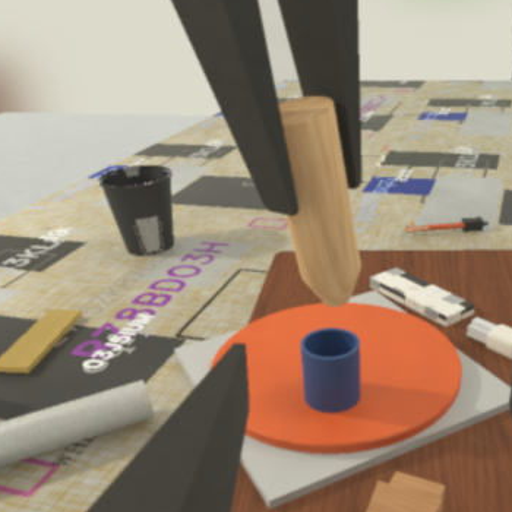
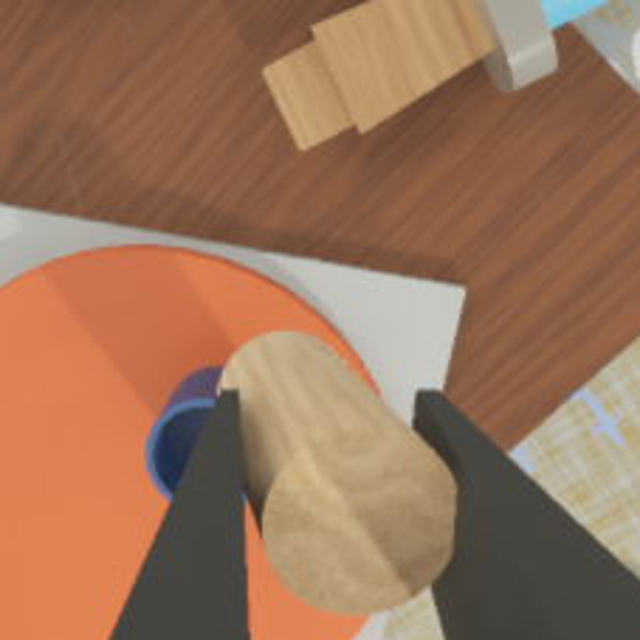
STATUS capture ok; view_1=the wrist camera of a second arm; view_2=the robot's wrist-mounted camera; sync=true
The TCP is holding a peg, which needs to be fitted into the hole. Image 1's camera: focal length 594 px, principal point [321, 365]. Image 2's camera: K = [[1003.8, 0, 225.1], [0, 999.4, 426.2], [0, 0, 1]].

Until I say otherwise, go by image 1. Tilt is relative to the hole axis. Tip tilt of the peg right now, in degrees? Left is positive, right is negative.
-8°

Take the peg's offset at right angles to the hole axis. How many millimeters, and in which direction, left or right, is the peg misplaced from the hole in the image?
3.8 mm, right

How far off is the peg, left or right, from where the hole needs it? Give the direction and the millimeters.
3.8 mm right

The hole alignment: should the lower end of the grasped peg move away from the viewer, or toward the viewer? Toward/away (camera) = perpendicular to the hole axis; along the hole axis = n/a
away

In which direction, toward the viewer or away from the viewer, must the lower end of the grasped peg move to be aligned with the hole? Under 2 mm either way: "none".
away

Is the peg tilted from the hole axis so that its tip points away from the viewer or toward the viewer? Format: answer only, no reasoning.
away

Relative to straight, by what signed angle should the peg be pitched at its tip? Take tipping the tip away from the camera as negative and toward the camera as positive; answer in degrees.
+8°
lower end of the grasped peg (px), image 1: [337, 298]
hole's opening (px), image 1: [330, 342]
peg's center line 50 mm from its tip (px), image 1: [311, 176]
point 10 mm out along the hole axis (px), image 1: [329, 324]
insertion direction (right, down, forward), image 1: [0.05, 0.83, 0.56]
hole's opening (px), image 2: [205, 457]
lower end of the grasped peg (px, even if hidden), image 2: [273, 378]
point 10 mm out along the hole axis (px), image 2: [199, 472]
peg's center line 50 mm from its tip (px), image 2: [325, 464]
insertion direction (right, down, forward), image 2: [0.11, -0.30, 0.95]
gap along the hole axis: 41.1 mm
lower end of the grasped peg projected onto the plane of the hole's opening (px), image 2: [285, 331]
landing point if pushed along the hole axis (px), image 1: [340, 385]

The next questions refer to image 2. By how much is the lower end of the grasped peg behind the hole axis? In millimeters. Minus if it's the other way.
-33.7

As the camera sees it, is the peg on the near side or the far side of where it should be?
the near side

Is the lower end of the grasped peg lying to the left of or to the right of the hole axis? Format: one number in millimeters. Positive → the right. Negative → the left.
+7.8

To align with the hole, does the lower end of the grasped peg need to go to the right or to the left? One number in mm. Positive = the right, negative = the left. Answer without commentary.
-7.8
